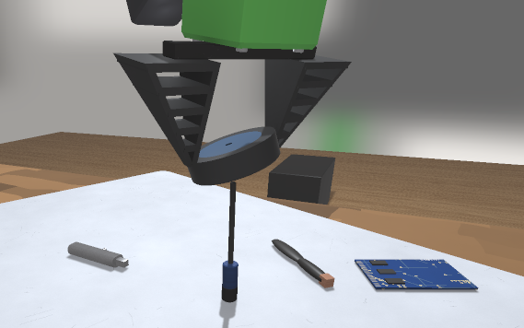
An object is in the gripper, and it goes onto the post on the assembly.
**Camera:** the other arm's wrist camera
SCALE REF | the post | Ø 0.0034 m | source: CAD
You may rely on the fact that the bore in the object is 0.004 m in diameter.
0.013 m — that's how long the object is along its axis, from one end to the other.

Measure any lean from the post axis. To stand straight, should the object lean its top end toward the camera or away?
away
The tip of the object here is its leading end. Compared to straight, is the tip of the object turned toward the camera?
No
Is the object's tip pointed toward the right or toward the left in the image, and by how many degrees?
Toward the right, 18°
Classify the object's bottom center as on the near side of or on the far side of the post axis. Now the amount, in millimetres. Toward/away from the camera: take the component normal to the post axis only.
near side, 1.1 mm
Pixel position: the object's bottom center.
[235, 166]
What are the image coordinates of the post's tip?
[233, 182]
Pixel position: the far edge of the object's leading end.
[235, 155]
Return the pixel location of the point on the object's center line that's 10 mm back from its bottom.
[230, 149]
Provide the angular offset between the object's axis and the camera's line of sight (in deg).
75°
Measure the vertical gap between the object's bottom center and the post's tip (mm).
9.0 mm
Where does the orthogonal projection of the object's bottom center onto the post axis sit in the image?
[233, 166]
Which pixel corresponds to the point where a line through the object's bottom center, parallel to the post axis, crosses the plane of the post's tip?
[234, 182]
